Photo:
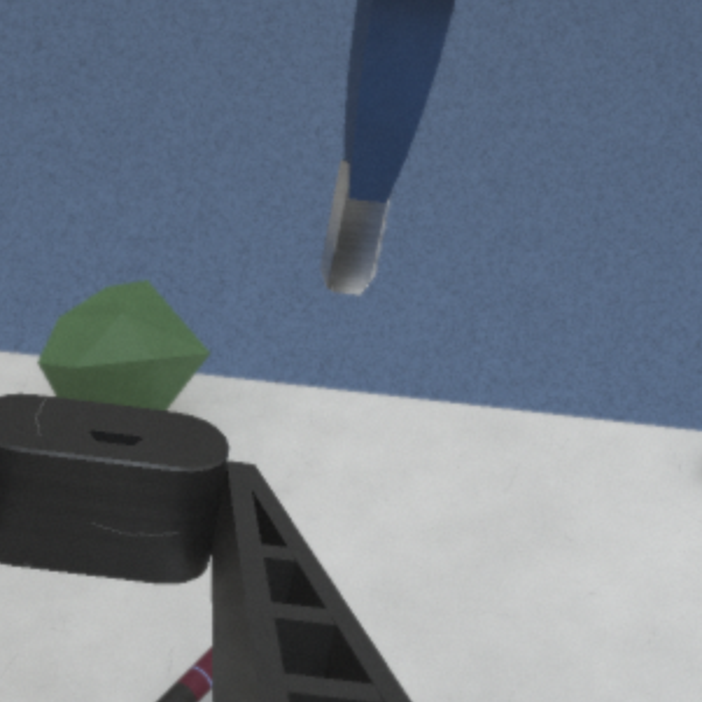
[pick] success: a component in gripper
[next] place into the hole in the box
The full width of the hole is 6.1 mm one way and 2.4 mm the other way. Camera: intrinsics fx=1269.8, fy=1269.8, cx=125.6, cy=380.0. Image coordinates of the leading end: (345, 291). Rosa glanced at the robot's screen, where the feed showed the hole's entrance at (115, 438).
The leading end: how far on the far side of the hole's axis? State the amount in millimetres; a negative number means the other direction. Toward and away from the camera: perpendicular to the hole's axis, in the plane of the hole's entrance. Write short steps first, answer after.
Leading end at (345, 291), hole at (115, 438)
Gap along the axis ≈ 28.1 mm
Pushed straight in, it lands at (293, 537)
Its miss has a component of 67.2 px towards the camera
Scale that way ≈ 4.69 px/mm
Offset = 67.2 / 4.69 = 14.3 mm
Answer: -14.3
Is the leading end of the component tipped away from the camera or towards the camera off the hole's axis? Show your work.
Leading end at (345, 291)
20 mm back along its center line: (388, 79)
If it were straight, that would be at (390, 81)
The difference has a component of 2.9 px away from the camera
At about 2.63 px/mm, that's 2.9 / 2.63 = 1.1 mm
Its tail end leans asin(1.1 / 20) = 3° that way, so its leading end points towards the camera
Answer: Towards
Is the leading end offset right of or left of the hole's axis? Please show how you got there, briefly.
Leading end at (345, 291), hole at (115, 438)
Gap along the axis ≈ 28.1 mm
Pushed straight in, it lands at (293, 537)
Its miss has a component of 191.3 px right
Scale that way ≈ 9.11 px/mm
Offset = 191.3 / 9.11 = 21.0 mm
Answer: Right
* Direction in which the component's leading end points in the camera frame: [-0.12, 0.91, 0.40]
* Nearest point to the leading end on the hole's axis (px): (145, 208)
